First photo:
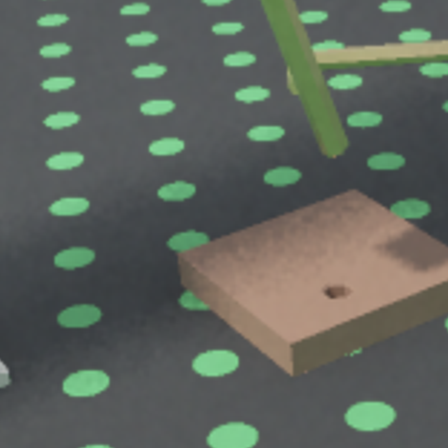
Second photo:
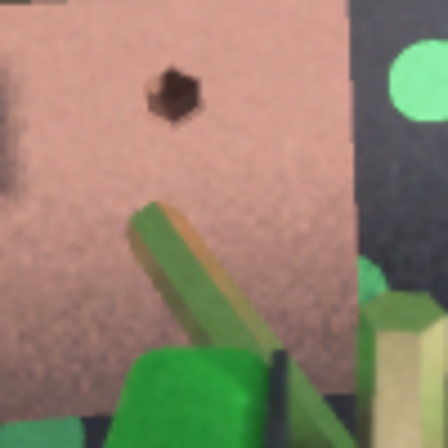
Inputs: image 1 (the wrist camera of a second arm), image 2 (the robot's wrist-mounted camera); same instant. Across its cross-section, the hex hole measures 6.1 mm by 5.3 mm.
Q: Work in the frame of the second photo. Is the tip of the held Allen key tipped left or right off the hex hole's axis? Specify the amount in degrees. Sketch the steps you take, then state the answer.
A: Tip at (153, 226)
30 mm back along its center line: (273, 397)
If it were straight, that would be at (152, 404)
The difference has a component of 122.2 px right
At about 13.61 px/mm, that's 122.2 / 13.61 = 9.0 mm
Its tail end leans asin(9.0 / 30) = 17° that way, so its tip points left
Answer: Left, 17°

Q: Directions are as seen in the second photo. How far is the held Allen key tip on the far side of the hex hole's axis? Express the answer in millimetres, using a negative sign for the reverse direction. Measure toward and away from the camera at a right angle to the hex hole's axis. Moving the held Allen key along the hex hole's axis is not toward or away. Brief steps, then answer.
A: The second photo: tip at (153, 226), hex hole at (171, 97)
The first photo: tip at (335, 149), hex hole at (338, 289)
Let g be the gap along the axis, d the offset away from the second photo's camera, and s the offset to the right in the second photo
s ≈ -1.8 mm
In the second photo it looks 11.3 mm out along the axis: 0.36 g + 0.93 d + 0.01 s = 11.3
In the first photo it looks 27.0 mm out along the axis: 0.86 g + 0.44 d - 0.24 s = 27.0
Solving: g = 30.8 mm, d = 0.3 mm
Answer: 0.3

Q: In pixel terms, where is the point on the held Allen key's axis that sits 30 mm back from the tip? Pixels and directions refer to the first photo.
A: (282, 13)

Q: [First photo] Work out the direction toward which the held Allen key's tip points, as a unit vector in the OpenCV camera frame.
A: [0.33, 0.63, 0.71]

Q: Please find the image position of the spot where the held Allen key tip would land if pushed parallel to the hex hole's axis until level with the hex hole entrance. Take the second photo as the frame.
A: (154, 101)

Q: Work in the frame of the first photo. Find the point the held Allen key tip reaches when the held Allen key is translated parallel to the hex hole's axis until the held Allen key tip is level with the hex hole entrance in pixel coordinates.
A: (344, 286)

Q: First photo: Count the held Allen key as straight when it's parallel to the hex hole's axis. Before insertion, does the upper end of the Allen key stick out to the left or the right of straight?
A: left

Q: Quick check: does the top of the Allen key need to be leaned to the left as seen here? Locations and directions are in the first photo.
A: No.

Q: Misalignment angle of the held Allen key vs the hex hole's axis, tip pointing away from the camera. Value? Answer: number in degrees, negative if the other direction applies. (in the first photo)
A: 8

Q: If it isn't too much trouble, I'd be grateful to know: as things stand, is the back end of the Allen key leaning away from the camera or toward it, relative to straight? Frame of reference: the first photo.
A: Toward

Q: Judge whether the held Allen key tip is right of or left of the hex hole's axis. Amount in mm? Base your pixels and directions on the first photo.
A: Right, 1.4 mm

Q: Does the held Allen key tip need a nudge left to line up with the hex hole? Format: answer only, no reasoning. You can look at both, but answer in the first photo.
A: Yes
